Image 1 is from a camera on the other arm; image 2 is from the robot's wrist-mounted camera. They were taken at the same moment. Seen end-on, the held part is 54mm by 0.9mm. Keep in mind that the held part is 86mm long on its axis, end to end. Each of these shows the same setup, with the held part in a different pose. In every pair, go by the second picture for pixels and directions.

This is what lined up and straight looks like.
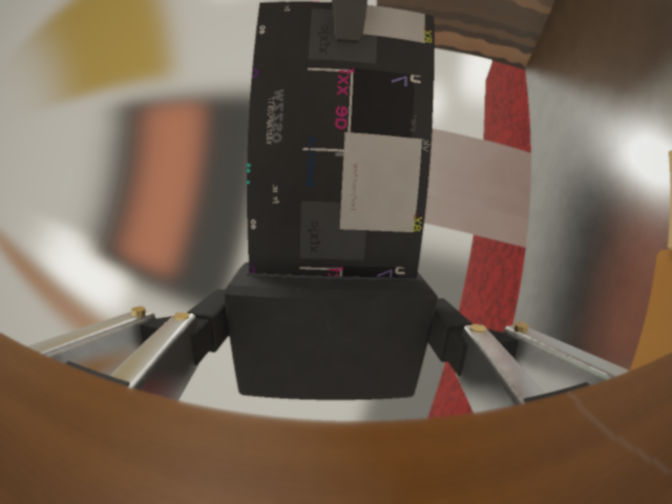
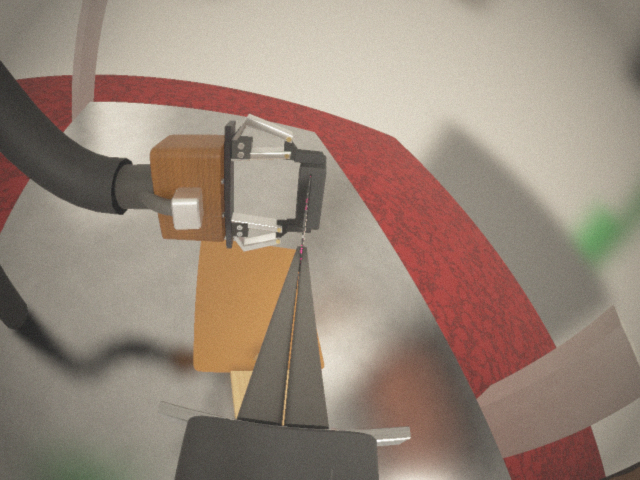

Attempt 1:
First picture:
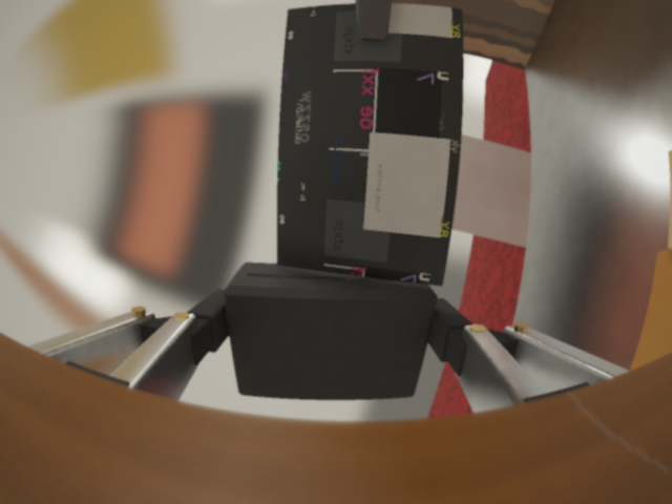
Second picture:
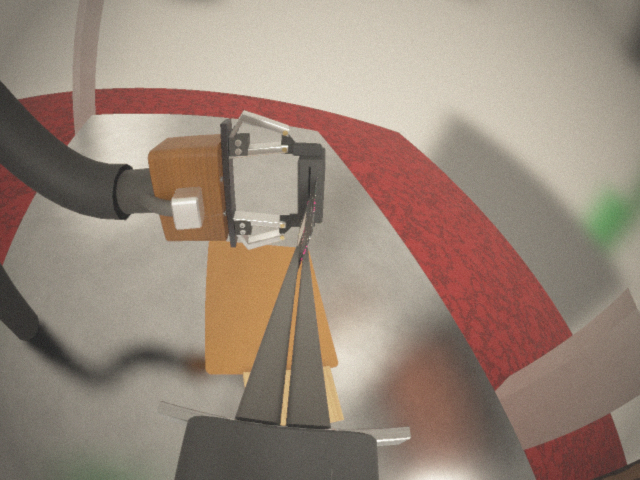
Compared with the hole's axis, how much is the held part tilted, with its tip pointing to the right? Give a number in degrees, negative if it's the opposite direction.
0

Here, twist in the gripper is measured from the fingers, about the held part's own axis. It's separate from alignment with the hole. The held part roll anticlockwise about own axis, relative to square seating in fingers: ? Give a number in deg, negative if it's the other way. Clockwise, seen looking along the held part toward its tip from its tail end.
-12

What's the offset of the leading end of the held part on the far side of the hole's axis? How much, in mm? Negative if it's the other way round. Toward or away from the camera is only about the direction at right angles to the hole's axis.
7.2

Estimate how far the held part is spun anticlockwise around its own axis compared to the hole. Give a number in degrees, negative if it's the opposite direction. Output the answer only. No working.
-16
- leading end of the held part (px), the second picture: (308, 202)

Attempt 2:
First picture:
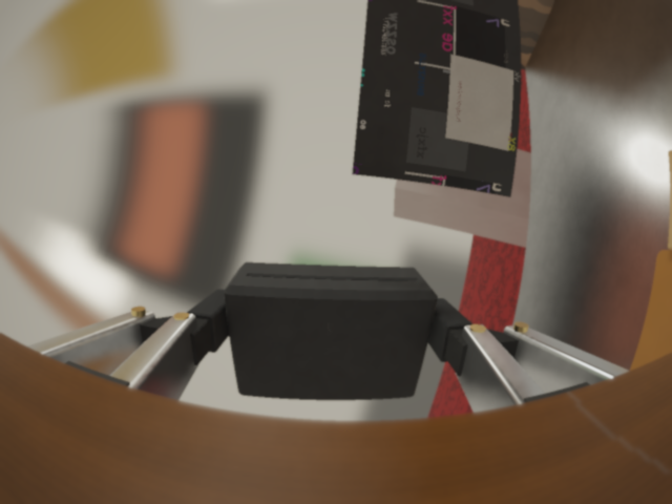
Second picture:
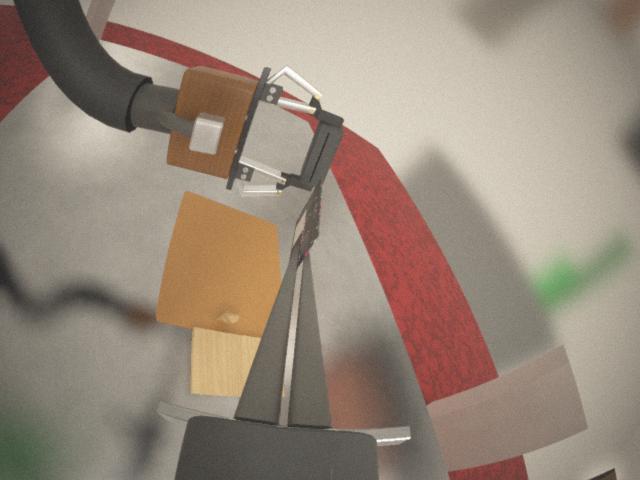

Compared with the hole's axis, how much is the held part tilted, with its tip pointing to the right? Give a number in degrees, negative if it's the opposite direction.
1

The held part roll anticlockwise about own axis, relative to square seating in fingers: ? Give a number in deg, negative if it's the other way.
-21

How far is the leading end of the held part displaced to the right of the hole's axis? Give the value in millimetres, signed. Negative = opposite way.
-5.4

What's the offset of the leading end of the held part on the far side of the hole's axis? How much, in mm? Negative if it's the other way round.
30.5

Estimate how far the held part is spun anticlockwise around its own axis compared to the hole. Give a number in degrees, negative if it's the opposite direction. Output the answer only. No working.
-7
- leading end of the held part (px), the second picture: (308, 199)

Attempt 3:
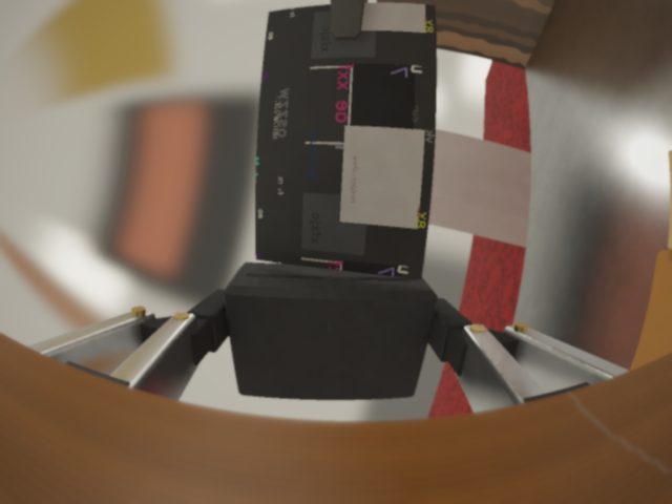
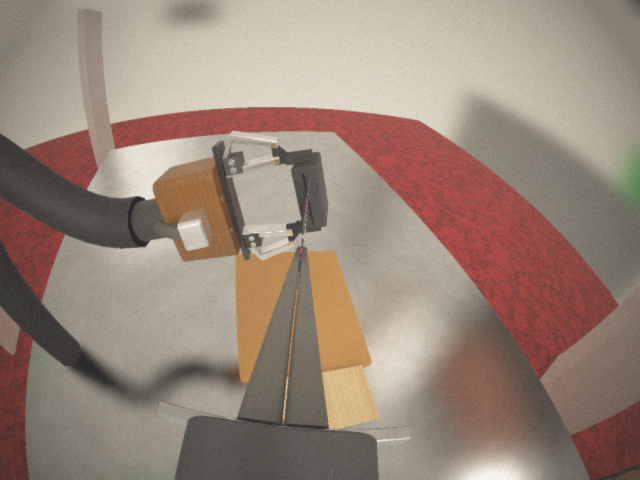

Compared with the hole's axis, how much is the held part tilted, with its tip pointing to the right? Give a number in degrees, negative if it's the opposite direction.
-2

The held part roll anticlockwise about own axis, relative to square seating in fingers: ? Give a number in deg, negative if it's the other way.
0

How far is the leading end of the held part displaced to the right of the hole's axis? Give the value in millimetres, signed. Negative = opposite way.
0.0

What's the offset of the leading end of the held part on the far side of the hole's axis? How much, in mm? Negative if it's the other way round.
0.0

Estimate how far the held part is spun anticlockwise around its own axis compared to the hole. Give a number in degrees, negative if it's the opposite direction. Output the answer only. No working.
-15
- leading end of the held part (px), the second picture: (307, 202)

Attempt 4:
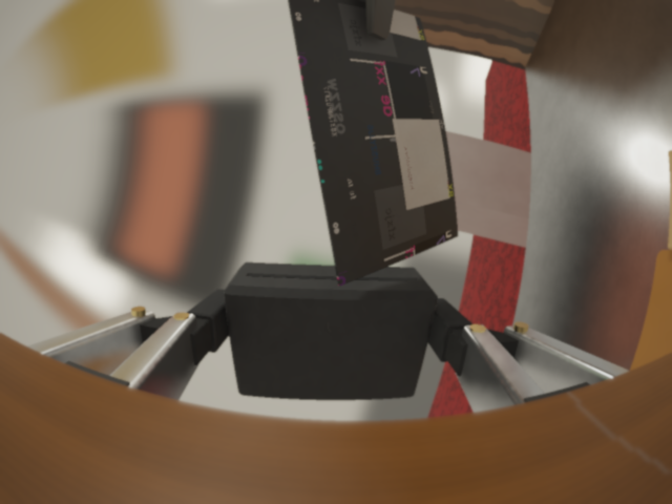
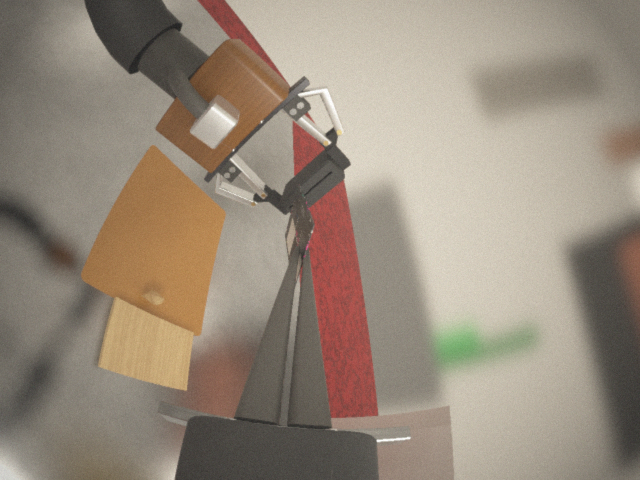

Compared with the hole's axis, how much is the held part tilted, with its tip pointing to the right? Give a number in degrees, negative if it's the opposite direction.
-10

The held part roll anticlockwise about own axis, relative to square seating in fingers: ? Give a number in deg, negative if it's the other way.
-10

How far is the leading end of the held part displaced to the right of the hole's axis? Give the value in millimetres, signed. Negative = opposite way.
-13.2

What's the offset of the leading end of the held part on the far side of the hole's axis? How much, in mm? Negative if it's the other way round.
19.8

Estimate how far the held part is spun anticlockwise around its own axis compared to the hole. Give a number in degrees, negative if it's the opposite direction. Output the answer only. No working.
29
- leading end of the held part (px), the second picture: (291, 210)
